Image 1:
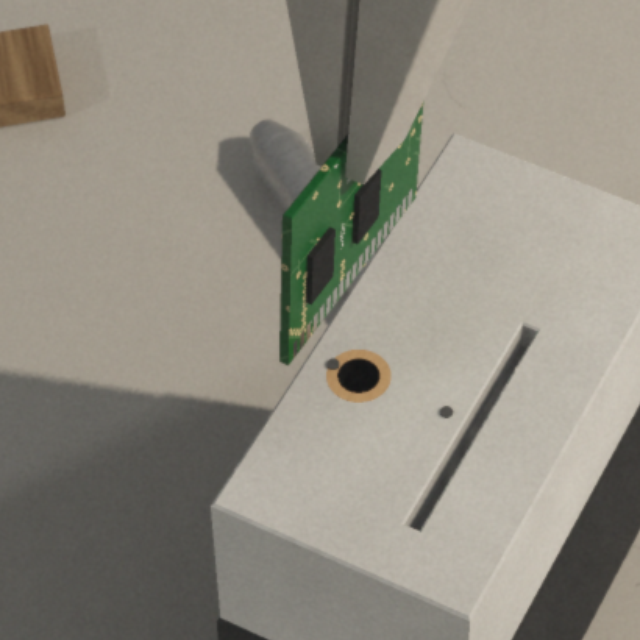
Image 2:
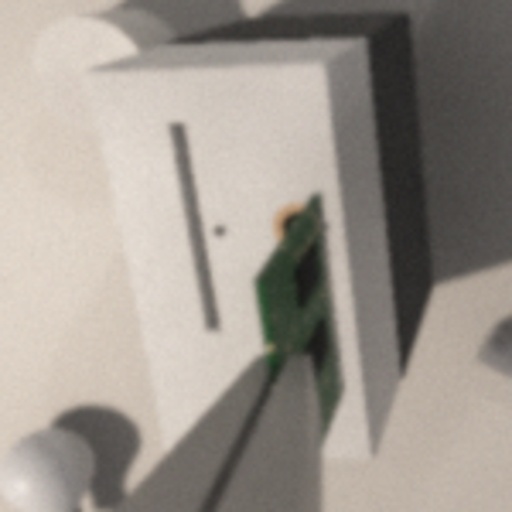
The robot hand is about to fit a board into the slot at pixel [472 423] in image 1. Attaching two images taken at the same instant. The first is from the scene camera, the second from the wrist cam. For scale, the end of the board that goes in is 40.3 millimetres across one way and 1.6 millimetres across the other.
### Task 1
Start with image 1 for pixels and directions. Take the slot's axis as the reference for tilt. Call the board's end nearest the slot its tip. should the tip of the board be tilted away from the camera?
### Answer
yes
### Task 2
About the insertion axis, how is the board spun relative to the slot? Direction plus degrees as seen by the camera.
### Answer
CW 2°
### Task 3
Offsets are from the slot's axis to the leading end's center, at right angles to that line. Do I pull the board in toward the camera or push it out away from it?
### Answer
Pull it in toward the camera, 20 mm.
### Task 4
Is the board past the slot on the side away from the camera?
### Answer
Yes
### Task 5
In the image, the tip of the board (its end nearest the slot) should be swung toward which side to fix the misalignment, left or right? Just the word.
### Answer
right
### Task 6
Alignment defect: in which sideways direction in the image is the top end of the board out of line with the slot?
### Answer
Right
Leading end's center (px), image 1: (349, 278)
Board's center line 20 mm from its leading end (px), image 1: (354, 188)
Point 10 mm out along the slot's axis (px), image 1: (475, 386)
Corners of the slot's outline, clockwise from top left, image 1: (522, 323), (537, 329), (419, 530), (404, 523)
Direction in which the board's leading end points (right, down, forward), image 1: [-0.04, 0.65, 0.76]
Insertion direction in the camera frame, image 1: [0.00, 0.60, 0.80]
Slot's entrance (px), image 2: (196, 231)
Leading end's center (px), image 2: (329, 295)
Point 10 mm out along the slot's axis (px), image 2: (173, 250)
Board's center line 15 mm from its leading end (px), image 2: (308, 339)
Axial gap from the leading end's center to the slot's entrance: 9 mm
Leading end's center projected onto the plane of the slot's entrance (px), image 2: (341, 276)
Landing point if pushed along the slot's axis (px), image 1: (349, 313)
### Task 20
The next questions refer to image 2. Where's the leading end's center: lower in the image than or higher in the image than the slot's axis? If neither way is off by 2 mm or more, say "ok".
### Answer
Lower
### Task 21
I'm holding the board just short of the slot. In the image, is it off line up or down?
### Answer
down
